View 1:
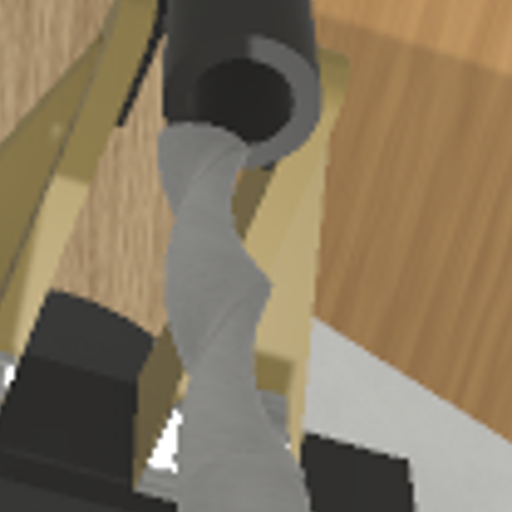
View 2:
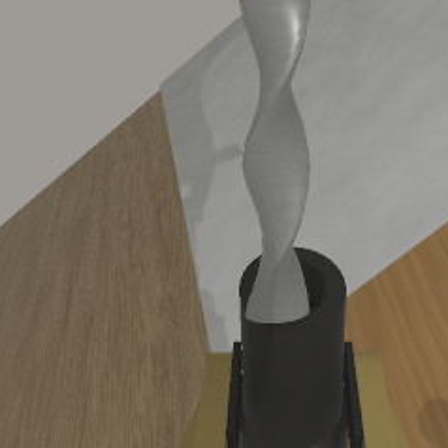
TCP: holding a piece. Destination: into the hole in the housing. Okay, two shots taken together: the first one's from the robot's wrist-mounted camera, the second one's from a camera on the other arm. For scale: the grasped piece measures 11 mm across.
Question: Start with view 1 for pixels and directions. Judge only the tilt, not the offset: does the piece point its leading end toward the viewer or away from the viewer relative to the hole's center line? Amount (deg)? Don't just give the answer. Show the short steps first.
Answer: Leading end at [202, 142]
50 mm back along its center line: [233, 420]
If it were straight, that would be at [201, 492]
The difference has a component of 65.3 px toward the viewer
At about 8.27 px/mm, that's 65.3 / 8.27 = 7.9 mm
Its back end leans asin(7.9 / 50) = 9° that way, so its leading end points away from the viewer
Answer: 9 deg away
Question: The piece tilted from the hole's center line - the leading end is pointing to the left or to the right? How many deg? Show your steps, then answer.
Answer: Leading end at [202, 142]
50 mm back along its center line: [233, 420]
If it were straight, that would be at [201, 492]
The difference has a component of 33.4 px to the right
At about 11.17 px/mm, that's 33.4 / 11.17 = 3.0 mm
Its back end leans asin(3.0 / 50) = 3° that way, so its leading end points to the left
Answer: 3 deg left
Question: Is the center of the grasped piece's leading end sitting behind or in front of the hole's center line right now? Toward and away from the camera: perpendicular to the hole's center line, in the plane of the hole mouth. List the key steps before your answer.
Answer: View 1: leading end at [202, 142], hole at [241, 102]
View 2: leading end at [277, 312], hole at [292, 286]
Let g be the gap along the axis, d the offset away from view 1's camera, and s the offset to the right in view 1
s ≈ -4.8 mm
In view 1 it looks 4.5 mm out along the axis: 0.59 g + 0.8 d + 0.02 s = 4.5
In view 2 it looks -4.1 mm out along the axis: 0.7 g - 0.66 d + 0.27 s = -4.1
Solving: g = 0.8 mm, d = 5.1 mm
Answer: Behind
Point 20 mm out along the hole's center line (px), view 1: [245, 216]
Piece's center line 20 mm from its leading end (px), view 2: [276, 203]
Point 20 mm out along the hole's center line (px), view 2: [292, 193]
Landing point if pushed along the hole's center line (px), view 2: [277, 316]
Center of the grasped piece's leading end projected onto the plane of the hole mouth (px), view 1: [202, 138]
